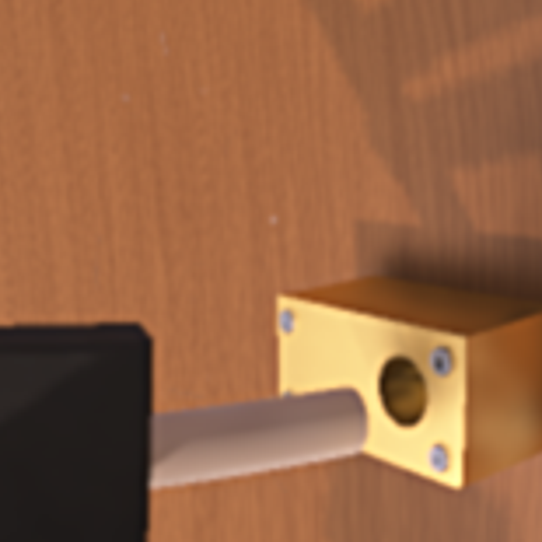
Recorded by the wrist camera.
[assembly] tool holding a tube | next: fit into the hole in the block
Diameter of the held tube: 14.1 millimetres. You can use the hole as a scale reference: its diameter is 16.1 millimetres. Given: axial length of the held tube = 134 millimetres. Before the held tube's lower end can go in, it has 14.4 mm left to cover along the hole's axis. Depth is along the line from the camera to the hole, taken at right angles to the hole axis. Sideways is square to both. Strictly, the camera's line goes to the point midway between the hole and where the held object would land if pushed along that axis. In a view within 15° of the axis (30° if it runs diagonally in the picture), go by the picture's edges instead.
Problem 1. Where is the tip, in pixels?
[350, 419]
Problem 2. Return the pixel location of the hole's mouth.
[402, 392]
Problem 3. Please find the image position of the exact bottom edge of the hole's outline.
[411, 428]
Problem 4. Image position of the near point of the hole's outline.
[426, 384]
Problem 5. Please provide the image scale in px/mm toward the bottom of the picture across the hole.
4.6
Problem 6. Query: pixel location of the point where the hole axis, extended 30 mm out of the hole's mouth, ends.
[289, 425]
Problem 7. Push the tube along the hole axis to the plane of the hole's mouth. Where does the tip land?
[402, 403]
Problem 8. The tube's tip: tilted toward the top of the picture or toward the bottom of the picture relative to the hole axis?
down
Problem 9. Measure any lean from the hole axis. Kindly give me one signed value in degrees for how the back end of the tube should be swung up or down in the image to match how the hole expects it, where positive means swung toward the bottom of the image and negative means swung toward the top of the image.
+6°
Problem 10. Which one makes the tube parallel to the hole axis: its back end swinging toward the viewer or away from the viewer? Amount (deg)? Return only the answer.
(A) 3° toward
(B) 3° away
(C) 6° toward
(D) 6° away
C
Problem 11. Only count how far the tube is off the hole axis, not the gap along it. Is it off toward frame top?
No
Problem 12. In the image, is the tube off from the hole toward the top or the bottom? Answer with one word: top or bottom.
bottom
